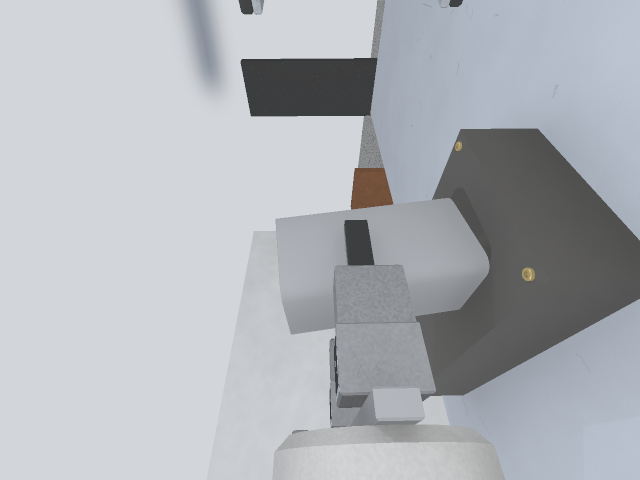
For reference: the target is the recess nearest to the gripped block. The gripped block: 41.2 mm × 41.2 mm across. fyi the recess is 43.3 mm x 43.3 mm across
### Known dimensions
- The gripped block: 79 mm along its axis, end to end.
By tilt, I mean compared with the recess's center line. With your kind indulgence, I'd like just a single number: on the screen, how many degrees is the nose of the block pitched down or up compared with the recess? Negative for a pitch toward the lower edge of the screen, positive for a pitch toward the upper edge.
+6.9°
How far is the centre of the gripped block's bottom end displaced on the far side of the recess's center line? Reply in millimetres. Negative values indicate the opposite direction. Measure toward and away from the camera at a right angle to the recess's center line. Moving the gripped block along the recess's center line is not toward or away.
-2
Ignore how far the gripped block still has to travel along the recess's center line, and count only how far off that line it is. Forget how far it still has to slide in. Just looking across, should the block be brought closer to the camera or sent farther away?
farther away
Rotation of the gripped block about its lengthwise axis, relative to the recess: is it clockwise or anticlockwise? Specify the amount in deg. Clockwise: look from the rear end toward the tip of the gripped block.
0.0°
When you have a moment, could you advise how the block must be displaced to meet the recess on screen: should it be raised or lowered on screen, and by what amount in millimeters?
Raised, 4 mm
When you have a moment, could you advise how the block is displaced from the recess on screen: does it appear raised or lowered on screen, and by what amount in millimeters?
Lowered, 4 mm
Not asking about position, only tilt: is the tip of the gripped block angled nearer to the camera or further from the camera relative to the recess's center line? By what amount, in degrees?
further, 3.8°
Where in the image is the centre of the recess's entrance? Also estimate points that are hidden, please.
(456, 245)
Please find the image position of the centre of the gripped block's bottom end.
(451, 254)
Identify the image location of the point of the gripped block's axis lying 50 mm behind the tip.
(347, 268)
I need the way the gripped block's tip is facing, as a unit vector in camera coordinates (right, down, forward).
[0.99, -0.13, 0.07]
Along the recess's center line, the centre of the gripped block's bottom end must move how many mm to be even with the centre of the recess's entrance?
3 mm
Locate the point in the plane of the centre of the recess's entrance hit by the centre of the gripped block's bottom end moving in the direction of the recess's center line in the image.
(458, 254)
